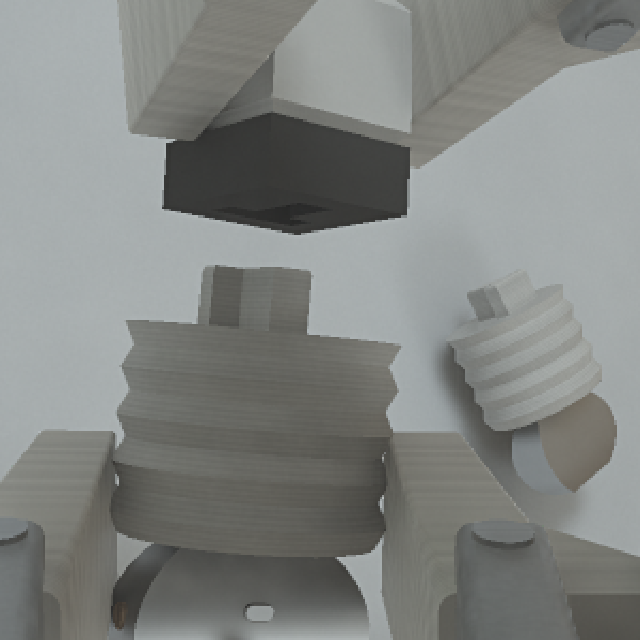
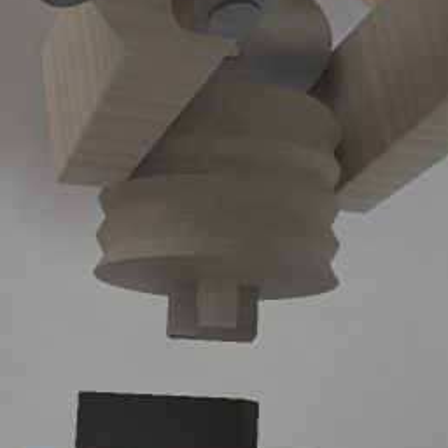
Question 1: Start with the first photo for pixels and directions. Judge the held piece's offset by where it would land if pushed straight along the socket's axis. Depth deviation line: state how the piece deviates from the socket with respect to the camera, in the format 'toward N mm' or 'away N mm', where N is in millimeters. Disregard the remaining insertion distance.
toward 7.3 mm
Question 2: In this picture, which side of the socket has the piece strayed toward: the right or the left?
It has strayed toward the left.
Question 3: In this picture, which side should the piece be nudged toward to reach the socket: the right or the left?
It should be nudged toward the right.
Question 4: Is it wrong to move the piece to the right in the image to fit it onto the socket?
No
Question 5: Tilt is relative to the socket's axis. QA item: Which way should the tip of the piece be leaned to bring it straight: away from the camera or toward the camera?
The tip should be leaned 4° away from the camera.
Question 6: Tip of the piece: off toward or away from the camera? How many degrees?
Toward, 4°
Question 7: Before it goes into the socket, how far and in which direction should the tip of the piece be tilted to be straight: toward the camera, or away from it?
4° away from the camera
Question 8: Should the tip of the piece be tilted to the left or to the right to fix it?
The tip should be tilted to the left.
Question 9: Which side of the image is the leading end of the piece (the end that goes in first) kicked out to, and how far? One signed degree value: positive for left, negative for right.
-2°
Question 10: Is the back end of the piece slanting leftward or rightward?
It slants leftward.
